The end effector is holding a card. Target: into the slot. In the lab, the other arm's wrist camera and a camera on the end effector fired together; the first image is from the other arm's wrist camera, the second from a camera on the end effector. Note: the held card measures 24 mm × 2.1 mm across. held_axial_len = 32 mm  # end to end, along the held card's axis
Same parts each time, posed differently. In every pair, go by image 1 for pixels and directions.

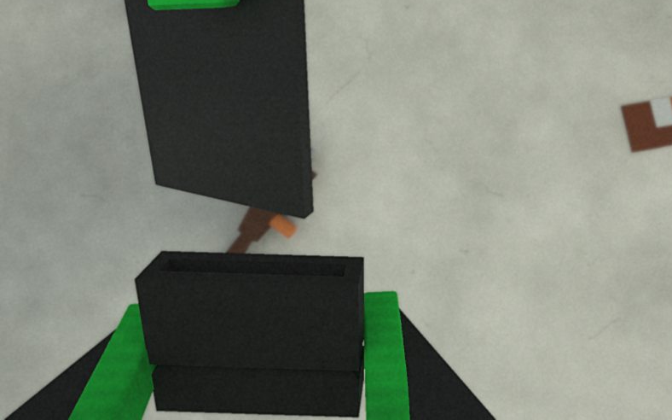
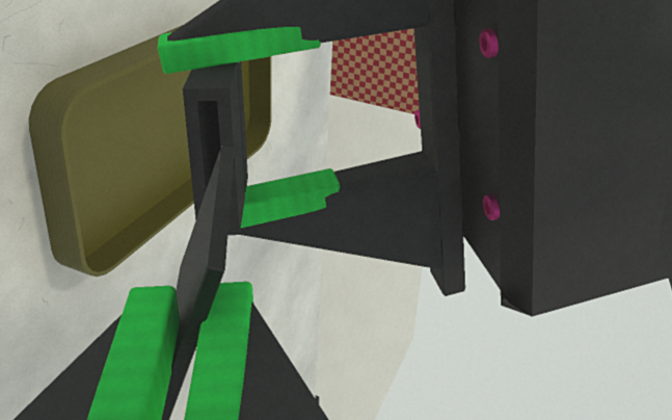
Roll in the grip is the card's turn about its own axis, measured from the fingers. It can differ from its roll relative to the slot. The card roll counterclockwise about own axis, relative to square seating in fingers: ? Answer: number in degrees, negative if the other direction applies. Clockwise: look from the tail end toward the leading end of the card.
-21
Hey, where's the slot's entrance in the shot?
[254, 267]

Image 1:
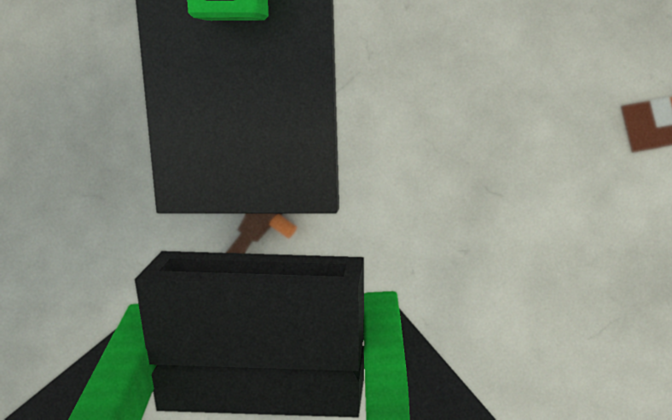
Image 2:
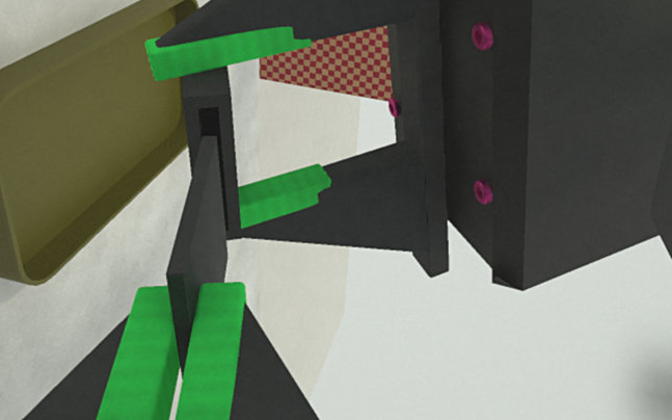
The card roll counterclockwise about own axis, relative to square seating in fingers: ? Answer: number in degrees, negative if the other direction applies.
0
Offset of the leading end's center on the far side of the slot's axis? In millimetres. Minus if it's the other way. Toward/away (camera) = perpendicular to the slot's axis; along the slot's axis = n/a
0.0
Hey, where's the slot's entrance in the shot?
[254, 267]

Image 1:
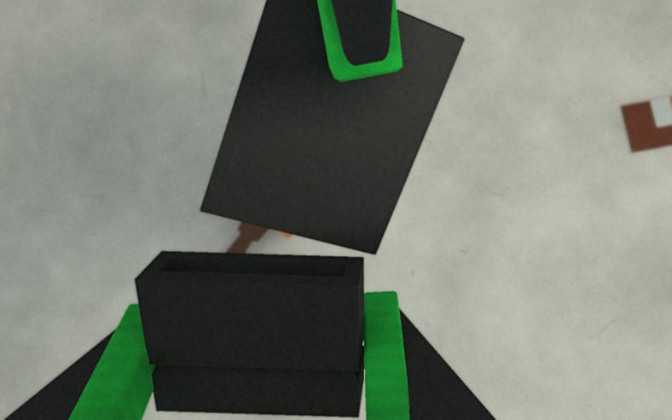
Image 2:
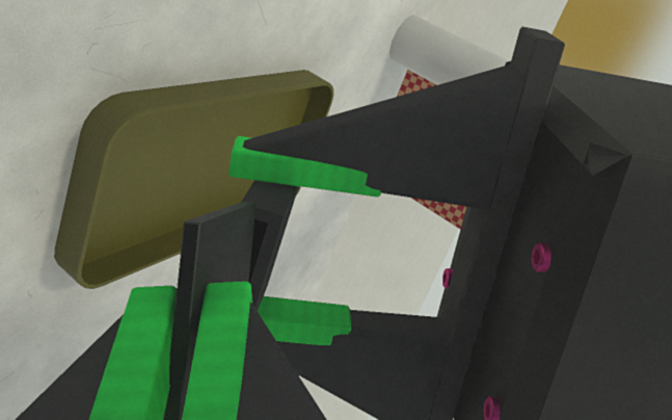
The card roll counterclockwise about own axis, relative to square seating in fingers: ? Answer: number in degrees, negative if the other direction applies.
-7
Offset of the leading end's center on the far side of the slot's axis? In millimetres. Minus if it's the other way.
-2.1
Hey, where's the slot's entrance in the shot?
[254, 267]
